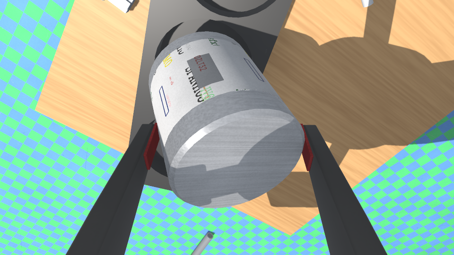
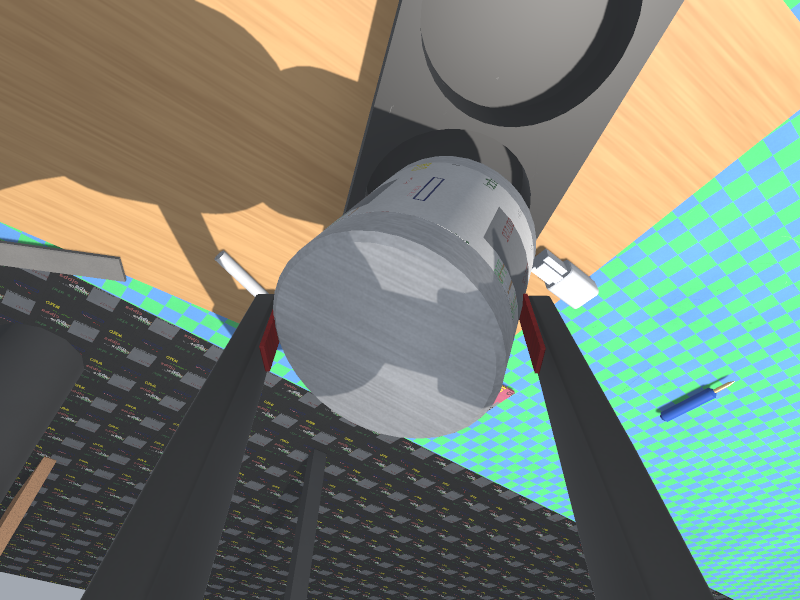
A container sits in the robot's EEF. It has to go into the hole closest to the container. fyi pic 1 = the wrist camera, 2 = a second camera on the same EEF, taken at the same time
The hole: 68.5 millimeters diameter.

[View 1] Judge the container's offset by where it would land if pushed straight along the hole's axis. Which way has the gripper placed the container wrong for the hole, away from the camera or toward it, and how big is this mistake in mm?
Toward the camera, 1.2 mm.

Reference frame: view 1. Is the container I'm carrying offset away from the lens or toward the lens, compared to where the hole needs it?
It's offset toward the lens.

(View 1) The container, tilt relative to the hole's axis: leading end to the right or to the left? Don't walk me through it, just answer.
left

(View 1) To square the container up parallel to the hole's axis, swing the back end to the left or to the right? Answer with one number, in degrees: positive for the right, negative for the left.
-21

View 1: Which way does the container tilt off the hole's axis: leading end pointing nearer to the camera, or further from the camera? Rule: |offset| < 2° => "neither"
nearer

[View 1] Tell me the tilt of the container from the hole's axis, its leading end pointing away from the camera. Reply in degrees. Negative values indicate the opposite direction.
-6

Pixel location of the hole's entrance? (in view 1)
(204, 70)

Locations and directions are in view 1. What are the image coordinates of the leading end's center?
(201, 79)

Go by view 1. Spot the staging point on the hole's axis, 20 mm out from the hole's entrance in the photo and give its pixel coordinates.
(201, 81)

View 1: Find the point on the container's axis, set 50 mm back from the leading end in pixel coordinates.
(225, 132)

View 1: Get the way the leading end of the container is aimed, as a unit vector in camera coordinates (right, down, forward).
[-0.31, -0.66, 0.69]

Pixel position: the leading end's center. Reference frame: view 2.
(449, 239)

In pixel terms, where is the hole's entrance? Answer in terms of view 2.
(446, 209)

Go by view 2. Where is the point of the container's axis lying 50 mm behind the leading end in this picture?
(408, 304)

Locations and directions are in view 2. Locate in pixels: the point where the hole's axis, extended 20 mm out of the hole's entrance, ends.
(449, 237)

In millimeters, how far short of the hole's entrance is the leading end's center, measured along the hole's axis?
19.6 mm

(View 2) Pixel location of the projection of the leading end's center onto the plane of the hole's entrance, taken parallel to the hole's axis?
(446, 212)

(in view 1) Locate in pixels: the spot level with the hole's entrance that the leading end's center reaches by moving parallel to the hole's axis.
(203, 68)
